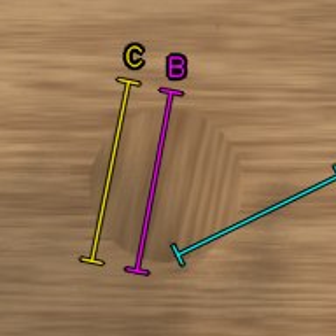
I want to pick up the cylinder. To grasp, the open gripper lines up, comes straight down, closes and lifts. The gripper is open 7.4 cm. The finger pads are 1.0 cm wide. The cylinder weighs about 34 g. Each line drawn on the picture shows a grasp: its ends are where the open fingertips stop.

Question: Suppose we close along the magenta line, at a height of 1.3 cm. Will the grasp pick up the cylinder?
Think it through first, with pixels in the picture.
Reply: Open fingertips: (137, 271) and (171, 91)
Way in: clear.
The fingers overlap it by 0.7 cm from their tips.
Width at the pads: 5.9 cm
Once gripped, the pads press on it about 5° from head-on.
Weight: about 34 g
Center of mass: (168, 185), 0.6 cm horizontally from the middle of where it's gripped
The pads can hold that.
Answer: Yes
